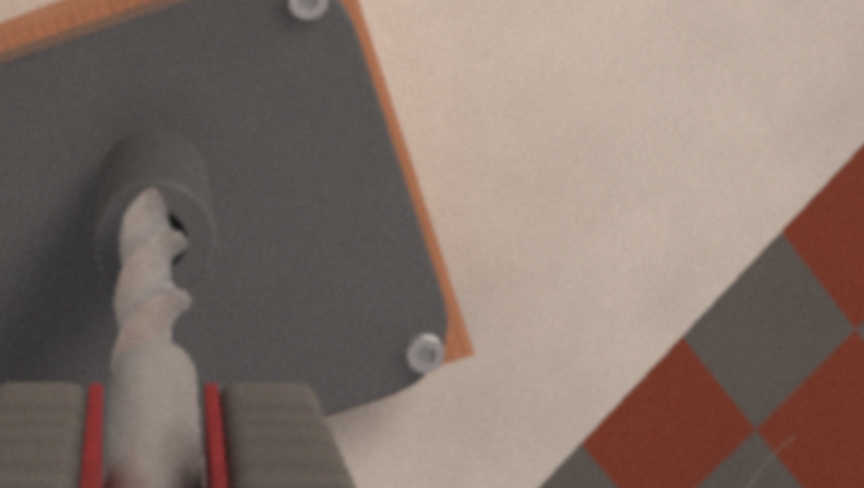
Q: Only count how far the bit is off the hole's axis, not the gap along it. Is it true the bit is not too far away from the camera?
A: Yes
